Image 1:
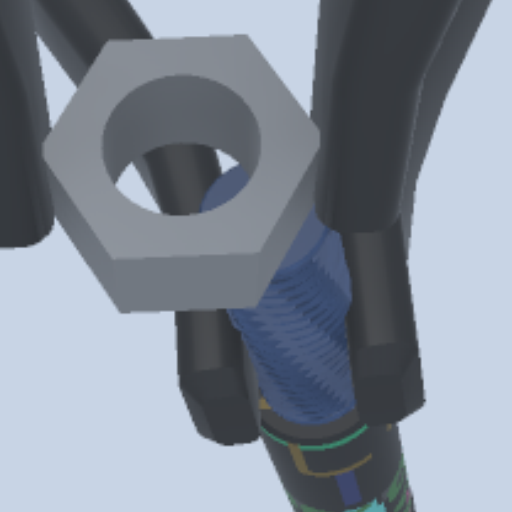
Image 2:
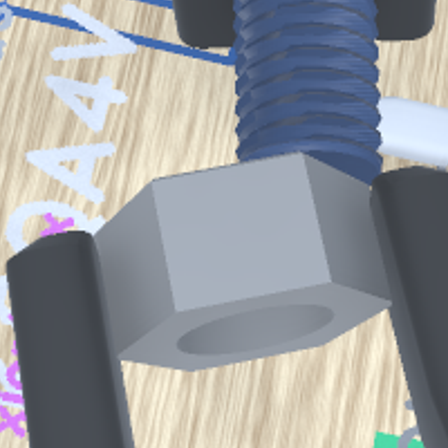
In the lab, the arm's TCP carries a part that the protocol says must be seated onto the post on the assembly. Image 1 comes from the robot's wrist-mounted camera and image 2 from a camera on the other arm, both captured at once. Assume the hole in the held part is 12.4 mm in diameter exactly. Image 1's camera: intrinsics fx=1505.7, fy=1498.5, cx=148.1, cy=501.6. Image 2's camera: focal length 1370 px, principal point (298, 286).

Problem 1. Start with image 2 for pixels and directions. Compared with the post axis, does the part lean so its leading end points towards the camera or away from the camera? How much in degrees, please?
towards, 1°
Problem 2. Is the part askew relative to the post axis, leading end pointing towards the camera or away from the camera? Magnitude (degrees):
towards, 1°
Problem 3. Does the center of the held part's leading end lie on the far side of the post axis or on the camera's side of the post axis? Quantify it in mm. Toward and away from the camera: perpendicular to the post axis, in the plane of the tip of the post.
camera's side, 0.3 mm
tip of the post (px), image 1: (263, 215)
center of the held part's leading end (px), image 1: (183, 207)
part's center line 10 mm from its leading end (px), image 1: (181, 145)
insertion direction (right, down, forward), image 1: [0.22, 0.30, 0.93]
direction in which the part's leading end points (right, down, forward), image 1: [0.04, 0.30, 0.95]
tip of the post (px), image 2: (310, 176)
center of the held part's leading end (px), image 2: (230, 207)
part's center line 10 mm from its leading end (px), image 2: (255, 328)
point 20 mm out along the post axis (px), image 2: (317, 424)
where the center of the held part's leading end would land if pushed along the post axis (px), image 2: (230, 177)
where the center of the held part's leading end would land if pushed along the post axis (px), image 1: (189, 222)
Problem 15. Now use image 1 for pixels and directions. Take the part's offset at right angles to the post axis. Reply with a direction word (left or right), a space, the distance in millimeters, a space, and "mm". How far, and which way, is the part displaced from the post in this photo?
left 6.1 mm
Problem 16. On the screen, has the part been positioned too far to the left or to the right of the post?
It has been positioned too far to the left.
